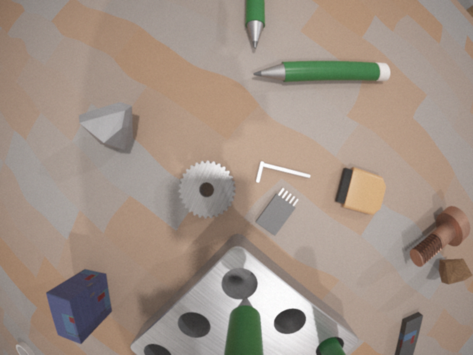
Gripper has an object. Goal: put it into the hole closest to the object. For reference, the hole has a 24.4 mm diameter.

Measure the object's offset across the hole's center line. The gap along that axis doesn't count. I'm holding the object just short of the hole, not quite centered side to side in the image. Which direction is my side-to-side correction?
Leftward.

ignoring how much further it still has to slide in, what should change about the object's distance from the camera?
make it closer

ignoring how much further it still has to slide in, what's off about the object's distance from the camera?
it's too far

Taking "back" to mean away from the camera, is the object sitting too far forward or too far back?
too far back

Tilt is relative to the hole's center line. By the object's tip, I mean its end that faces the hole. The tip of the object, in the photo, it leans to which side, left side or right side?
right

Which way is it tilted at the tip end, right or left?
right

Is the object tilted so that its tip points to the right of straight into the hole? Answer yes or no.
yes
